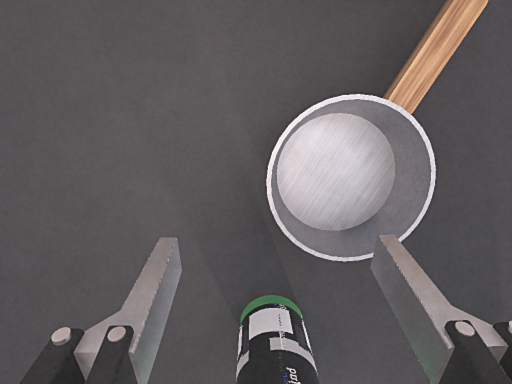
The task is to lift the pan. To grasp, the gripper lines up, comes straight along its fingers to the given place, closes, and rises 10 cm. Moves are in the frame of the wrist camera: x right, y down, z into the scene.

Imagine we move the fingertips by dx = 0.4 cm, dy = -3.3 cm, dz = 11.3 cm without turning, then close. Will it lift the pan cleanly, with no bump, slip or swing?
No

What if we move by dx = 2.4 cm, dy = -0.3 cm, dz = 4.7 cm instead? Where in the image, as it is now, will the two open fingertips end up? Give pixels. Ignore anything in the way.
(240, 232) and (382, 230)

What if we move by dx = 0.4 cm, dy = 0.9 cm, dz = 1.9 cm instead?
(197, 265) and (366, 263)

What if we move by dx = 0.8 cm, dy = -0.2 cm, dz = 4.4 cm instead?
(213, 236) and (358, 234)
